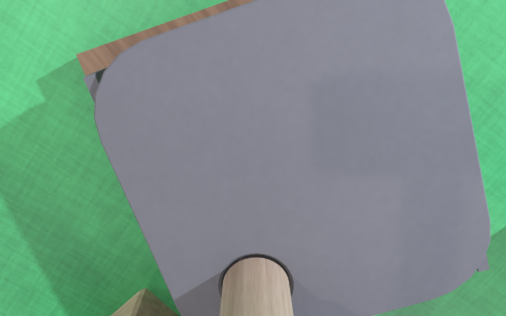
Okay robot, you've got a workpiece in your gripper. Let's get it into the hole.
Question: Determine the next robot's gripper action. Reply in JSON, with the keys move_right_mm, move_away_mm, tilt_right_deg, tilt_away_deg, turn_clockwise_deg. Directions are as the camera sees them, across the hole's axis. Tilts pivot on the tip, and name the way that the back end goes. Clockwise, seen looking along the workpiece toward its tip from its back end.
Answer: {"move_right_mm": 0.0, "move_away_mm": 0.1, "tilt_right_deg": 0, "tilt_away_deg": 0, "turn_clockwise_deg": 0}

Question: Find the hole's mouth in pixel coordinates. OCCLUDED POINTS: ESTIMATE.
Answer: [256, 286]

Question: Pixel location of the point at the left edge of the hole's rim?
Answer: [221, 286]

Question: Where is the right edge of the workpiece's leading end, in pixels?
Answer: [289, 286]

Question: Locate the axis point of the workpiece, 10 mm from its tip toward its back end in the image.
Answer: [256, 309]

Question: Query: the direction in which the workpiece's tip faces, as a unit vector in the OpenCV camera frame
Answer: [0.00, -0.32, 0.95]

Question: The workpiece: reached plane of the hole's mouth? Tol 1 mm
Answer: yes

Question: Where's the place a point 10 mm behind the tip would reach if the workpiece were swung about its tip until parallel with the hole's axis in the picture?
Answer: [256, 309]

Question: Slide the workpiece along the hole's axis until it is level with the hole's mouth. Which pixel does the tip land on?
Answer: [255, 286]
